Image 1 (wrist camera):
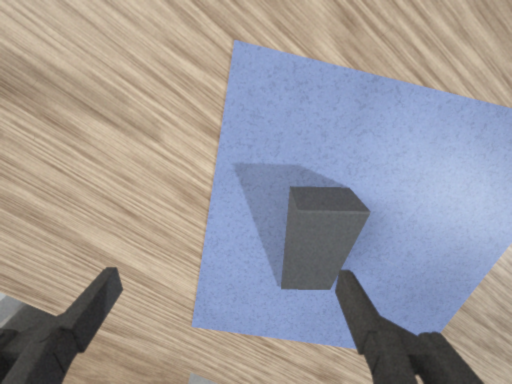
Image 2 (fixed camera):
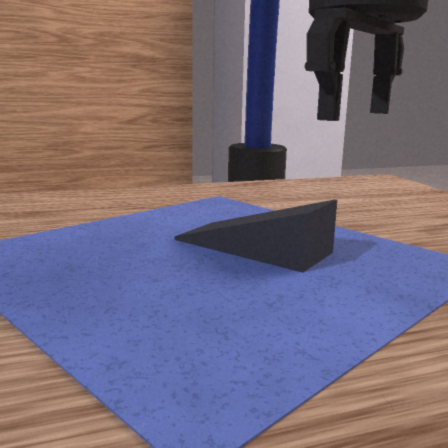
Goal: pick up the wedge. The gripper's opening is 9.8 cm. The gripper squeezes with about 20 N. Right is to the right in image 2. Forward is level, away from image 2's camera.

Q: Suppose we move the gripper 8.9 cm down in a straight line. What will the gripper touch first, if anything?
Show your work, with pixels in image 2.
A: Path of the gripper's tip: [356, 116] to [345, 232]
Height above the table: 9.4 cm to 0.4 cm
After 5.5 cm, a finger hits the wedge at [331, 202].
Answer: The wedge
